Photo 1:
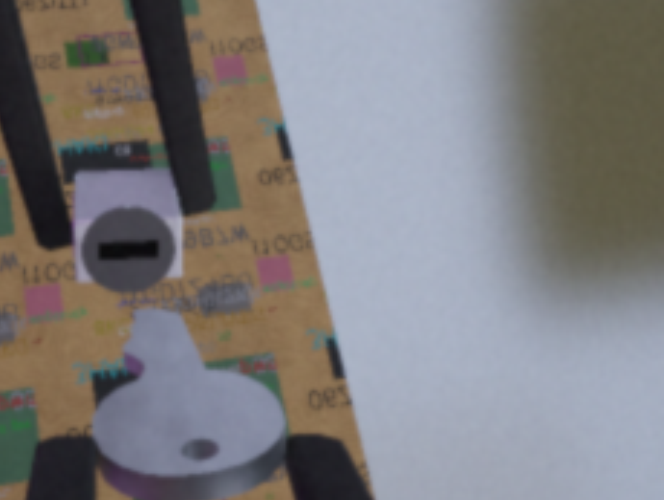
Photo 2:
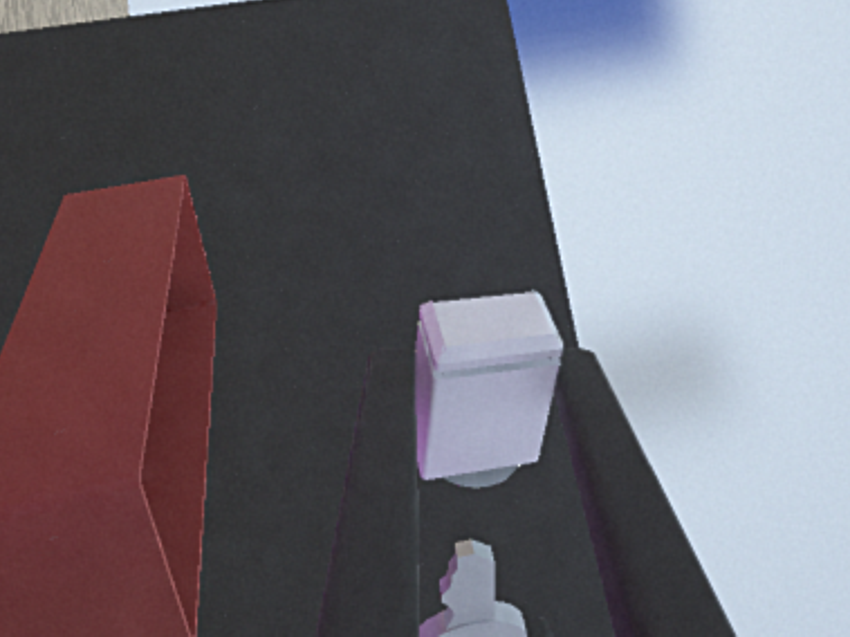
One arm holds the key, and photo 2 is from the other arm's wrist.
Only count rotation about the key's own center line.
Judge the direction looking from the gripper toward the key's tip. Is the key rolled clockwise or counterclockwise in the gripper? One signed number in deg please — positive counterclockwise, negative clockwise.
6.4
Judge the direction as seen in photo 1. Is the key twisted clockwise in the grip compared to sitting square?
No
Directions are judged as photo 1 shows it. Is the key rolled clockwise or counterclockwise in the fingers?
Counterclockwise
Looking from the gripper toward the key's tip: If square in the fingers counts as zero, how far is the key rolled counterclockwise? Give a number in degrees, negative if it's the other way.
6.4
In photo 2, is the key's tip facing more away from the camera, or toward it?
Toward
